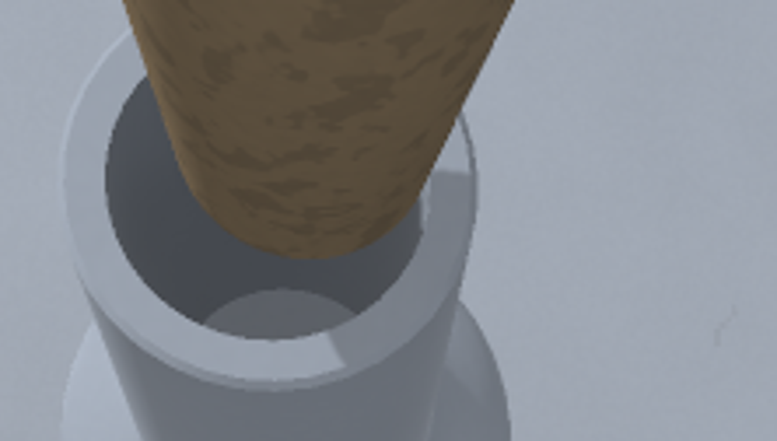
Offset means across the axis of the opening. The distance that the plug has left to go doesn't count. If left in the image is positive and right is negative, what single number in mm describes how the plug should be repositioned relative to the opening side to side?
+2 mm
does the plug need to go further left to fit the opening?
yes
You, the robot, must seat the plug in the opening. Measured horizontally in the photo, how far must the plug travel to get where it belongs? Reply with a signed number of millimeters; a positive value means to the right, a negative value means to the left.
-2 mm
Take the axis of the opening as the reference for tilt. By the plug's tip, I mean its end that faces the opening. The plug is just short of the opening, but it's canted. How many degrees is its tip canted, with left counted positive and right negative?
+2°
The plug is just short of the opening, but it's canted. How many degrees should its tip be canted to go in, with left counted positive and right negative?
-2°
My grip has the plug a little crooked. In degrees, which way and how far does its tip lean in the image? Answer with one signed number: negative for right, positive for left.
2°
